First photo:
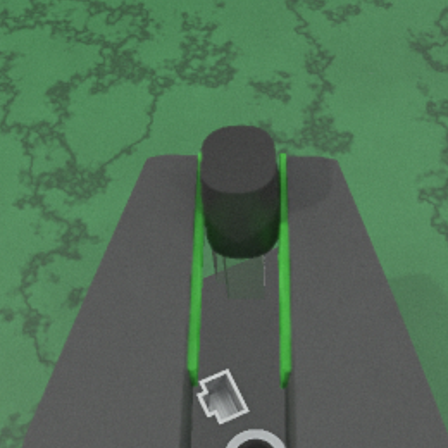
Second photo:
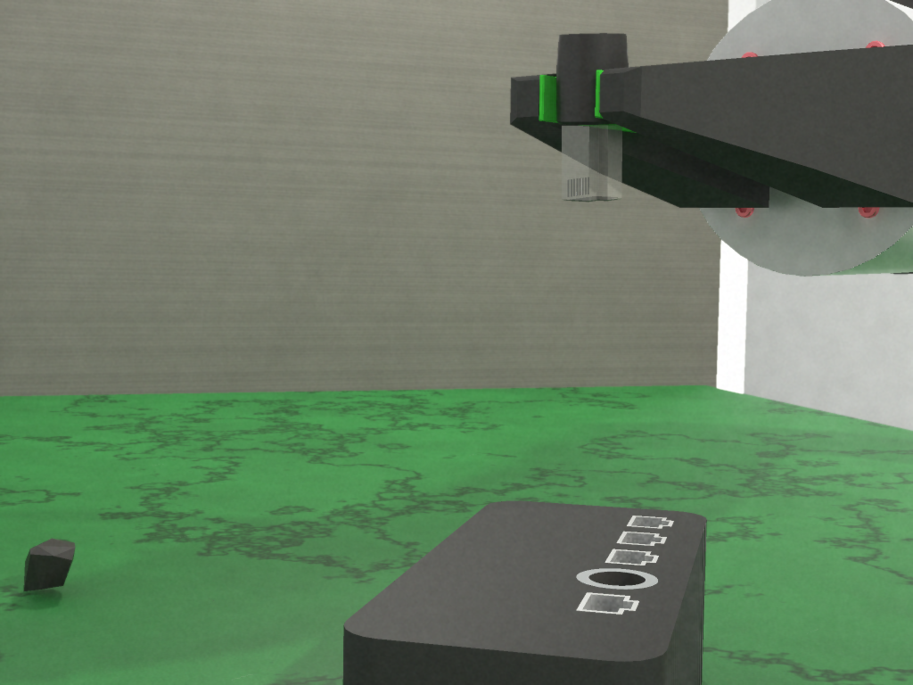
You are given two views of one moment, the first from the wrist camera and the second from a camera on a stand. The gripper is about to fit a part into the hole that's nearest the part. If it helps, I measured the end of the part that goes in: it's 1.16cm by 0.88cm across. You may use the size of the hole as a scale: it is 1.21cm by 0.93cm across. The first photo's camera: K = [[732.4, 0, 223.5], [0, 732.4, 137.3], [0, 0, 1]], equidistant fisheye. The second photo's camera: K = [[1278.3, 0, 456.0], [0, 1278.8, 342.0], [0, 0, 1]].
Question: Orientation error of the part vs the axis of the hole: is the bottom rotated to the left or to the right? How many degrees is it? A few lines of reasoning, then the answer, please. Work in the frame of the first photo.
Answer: Bottom at (246, 272)
30 mm back along its center line: (238, 167)
If it were straight, that would be at (250, 187)
The difference has a component of 12.3 px to the left
At about 6.63 px/mm, that's 12.3 / 6.63 = 1.9 mm
Its upper end leans asin(1.9 / 30) = 4° that way, so its bottom points to the right
Final answer: 4° right
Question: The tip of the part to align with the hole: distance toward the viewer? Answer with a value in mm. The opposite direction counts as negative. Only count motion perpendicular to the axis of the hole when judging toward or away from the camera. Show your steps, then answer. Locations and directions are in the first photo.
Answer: The first photo: bottom at (246, 272), hole at (223, 396)
The second photo: bottom at (591, 198), hole at (604, 603)
Let g be the gap along the axis, d the offset away from the first photo's camera, and s the offset to the right in the first photo
s ≈ 4.6 mm
In the first photo it looks 22.8 mm out along the axis: 0.27 g + 0.96 d - 0.04 s = 22.8
In the second photo it looks 79.8 mm out along the axis: 0.96 g - 0.22 d + 0.15 s = 79.8
Solving: g = 82.6 mm, d = 0.7 mm
Final answer: 0.7
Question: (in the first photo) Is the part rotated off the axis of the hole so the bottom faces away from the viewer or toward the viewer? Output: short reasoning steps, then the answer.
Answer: If it were straight, the part would be seen about 25° from end-on
It's seen about 32° from end-on
Its upper end leans 32 - 25 = 7° away from the viewer, so its bottom points toward the viewer
Final answer: Toward
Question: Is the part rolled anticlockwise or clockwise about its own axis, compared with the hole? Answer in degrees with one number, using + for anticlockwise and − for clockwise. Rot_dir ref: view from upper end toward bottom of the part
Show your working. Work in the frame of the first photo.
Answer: Across its bottom, its midline runs from (222, 272) to (270, 272)
Matched to the hole, that would run from (224, 281) to (267, 263)
So it's rolled about 26° clockwise
Final answer: -26
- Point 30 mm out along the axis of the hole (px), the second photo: (607, 457)
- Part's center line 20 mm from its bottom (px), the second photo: (592, 97)
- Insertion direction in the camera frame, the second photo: [-0.02, 1.00, 0.07]
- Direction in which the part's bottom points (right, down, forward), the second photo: [0.02, 0.98, 0.20]
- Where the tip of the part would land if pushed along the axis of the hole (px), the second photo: (582, 600)
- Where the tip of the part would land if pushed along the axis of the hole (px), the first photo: (240, 393)
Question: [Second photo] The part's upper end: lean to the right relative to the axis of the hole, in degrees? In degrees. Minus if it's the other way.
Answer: -1
